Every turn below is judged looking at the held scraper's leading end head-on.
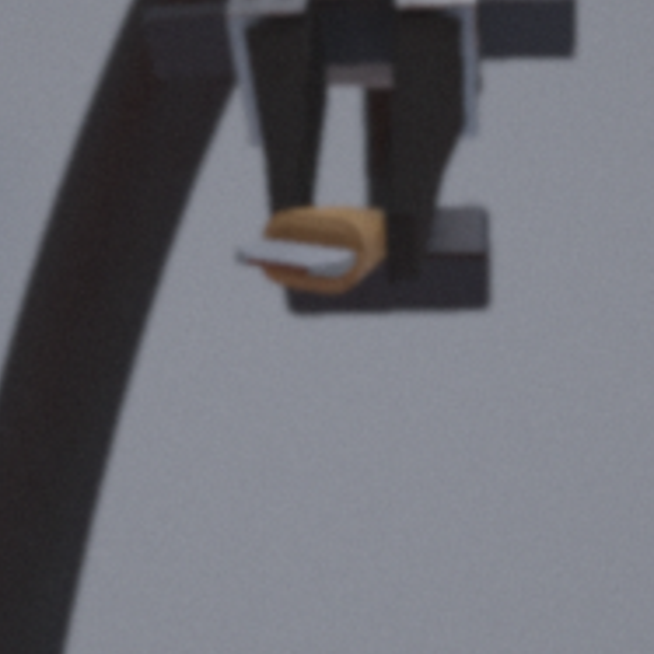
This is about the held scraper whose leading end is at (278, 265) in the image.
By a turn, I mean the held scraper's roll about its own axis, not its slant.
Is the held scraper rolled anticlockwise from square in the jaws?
No
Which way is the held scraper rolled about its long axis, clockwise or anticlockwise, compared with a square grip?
Clockwise
